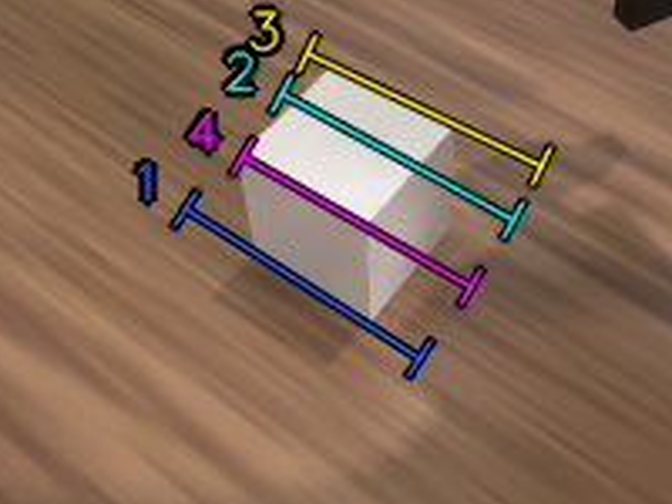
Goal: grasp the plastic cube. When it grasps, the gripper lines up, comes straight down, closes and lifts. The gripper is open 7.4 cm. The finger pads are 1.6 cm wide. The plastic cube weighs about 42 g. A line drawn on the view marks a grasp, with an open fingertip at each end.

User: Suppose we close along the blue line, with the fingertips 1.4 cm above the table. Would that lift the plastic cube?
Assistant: No
